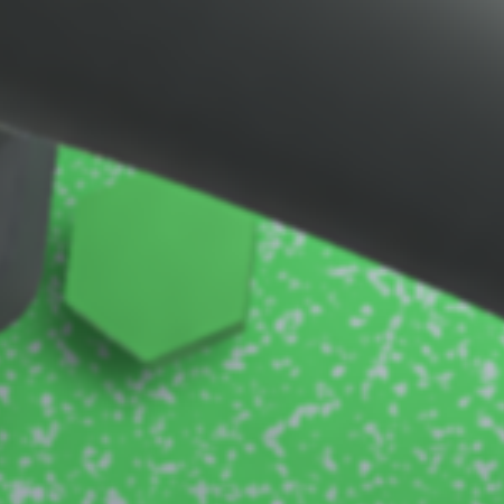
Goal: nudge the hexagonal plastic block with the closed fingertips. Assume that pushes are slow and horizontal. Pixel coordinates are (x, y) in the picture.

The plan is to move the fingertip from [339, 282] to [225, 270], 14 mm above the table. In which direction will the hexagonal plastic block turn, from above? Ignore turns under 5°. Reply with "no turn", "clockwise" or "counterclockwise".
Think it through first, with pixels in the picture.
In the picture, it goes mostly left.
The center of mass is at [163, 265].
The push's line passes through the center of mass.
Pushing left, through the center of mass, slides it with almost no turn.
Answer: no turn
